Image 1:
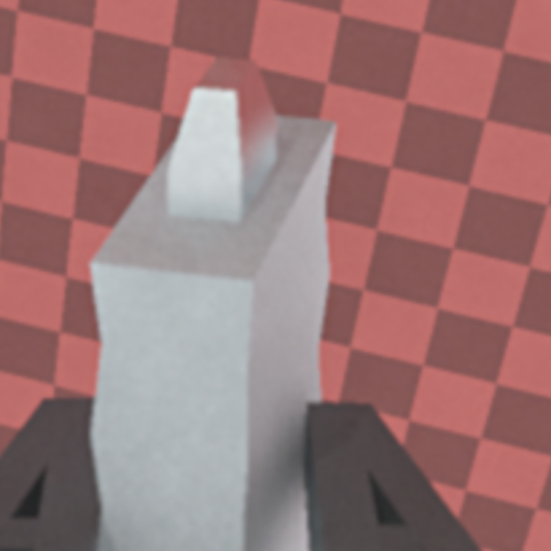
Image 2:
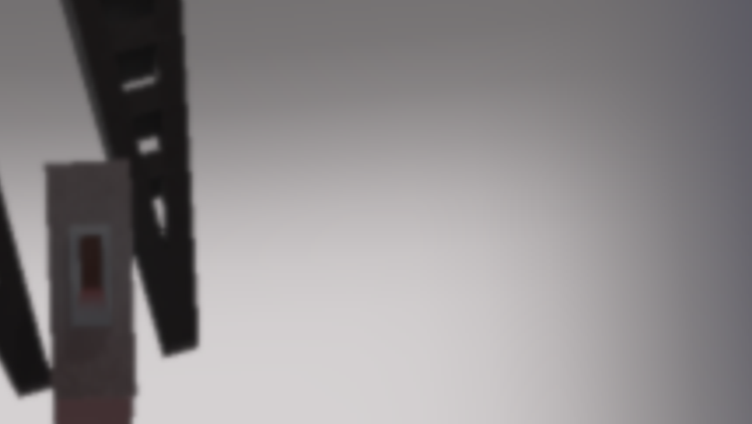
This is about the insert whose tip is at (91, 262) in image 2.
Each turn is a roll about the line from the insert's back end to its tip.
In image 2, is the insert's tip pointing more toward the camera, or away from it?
Toward

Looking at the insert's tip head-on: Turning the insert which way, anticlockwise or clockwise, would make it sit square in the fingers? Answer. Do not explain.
Anticlockwise
